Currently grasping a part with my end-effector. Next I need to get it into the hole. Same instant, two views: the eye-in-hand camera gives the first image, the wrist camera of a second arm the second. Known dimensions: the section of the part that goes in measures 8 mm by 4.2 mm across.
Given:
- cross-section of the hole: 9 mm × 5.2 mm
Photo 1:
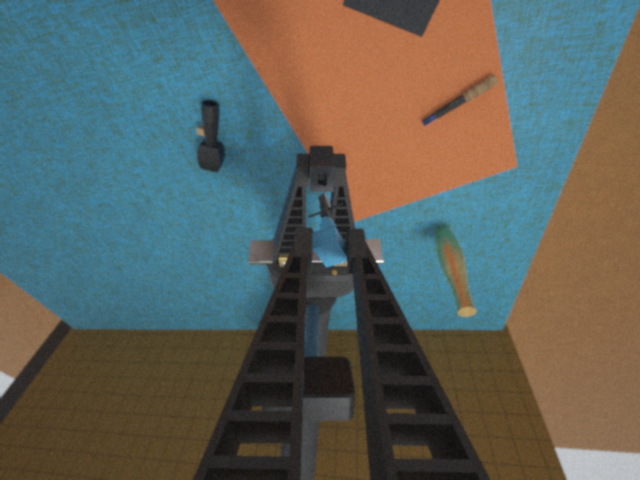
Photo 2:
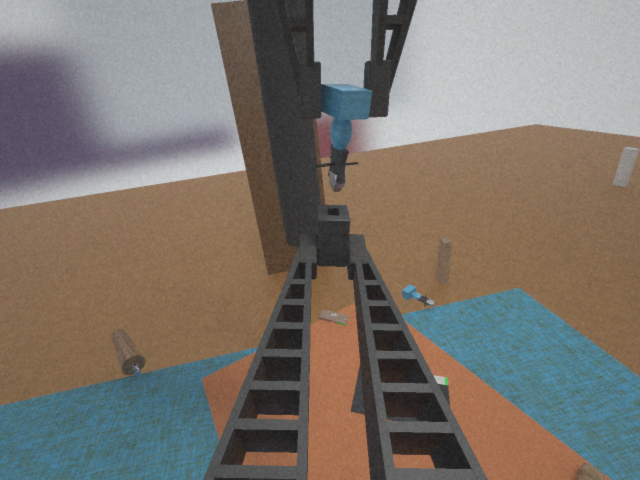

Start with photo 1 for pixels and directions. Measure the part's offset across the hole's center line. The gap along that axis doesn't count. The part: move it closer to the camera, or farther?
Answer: Closer
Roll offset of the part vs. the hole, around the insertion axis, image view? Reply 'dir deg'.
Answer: ccw 25.1
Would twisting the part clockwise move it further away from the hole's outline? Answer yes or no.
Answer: No
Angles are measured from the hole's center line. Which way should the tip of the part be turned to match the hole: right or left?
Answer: Right
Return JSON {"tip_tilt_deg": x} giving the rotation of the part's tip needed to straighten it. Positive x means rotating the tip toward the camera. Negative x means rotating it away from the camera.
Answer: {"tip_tilt_deg": -5.7}
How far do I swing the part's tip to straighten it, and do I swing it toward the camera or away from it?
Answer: 5.7°, away from the camera
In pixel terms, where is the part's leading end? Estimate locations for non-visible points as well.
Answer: (323, 195)
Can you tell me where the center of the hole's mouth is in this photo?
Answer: (322, 179)
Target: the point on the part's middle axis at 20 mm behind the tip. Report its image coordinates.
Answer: (327, 222)
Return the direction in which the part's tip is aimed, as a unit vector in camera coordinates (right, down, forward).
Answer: [-0.07, -0.75, 0.66]
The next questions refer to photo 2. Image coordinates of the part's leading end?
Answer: (335, 190)
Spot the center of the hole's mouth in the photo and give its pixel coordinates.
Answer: (333, 211)
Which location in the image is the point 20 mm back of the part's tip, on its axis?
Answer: (339, 144)
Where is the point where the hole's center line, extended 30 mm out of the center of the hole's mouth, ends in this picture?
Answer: (336, 144)
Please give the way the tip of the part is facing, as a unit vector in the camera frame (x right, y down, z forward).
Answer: [-0.06, 0.85, 0.52]
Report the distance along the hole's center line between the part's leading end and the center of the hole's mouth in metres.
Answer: 0.0112 m
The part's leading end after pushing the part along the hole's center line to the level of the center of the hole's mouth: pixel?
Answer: (334, 214)
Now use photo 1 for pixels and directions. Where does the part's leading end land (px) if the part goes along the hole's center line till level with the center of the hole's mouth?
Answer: (322, 183)
